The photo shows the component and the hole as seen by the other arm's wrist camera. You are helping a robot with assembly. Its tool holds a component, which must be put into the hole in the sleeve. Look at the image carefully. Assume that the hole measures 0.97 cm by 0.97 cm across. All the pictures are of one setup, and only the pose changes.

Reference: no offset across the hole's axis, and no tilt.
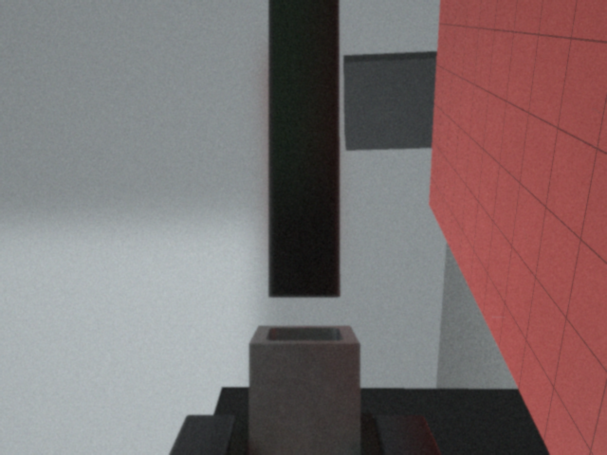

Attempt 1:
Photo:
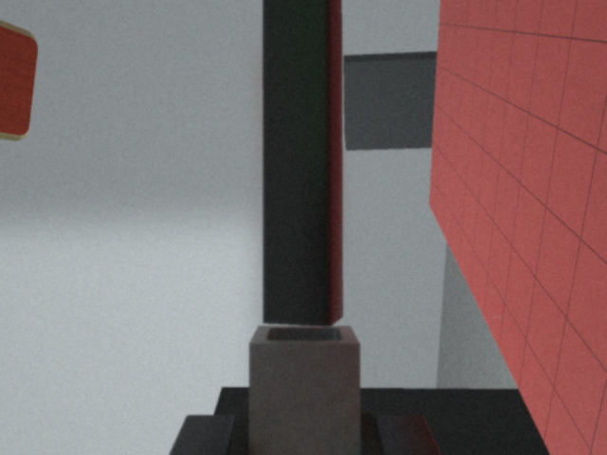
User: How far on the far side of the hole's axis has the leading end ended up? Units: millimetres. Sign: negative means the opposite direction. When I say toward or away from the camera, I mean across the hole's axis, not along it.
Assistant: 0.0
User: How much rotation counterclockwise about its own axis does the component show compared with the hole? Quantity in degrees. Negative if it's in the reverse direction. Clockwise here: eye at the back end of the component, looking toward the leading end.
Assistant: -15
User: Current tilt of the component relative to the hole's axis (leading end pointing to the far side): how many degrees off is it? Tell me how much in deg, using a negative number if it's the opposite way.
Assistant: 0
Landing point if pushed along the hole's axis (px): (304, 333)

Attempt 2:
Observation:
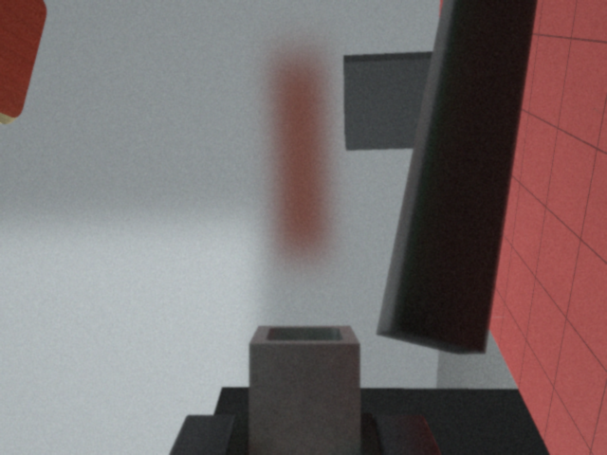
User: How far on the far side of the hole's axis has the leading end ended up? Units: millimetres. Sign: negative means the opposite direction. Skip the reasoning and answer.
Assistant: -15.6
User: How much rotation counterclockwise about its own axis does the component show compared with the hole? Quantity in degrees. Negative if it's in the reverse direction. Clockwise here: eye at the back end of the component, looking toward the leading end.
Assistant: 0
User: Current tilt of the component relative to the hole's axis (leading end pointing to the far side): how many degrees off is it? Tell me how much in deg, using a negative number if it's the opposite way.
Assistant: -14
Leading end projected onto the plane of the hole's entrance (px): (426, 364)
